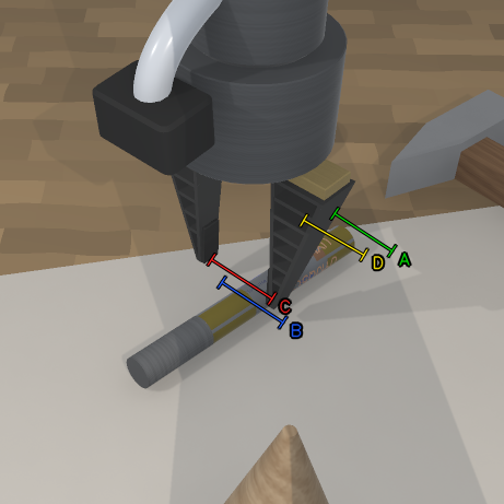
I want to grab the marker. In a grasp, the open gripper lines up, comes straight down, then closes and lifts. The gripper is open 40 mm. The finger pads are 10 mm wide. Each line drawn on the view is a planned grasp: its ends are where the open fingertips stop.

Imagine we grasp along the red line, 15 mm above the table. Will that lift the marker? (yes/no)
no
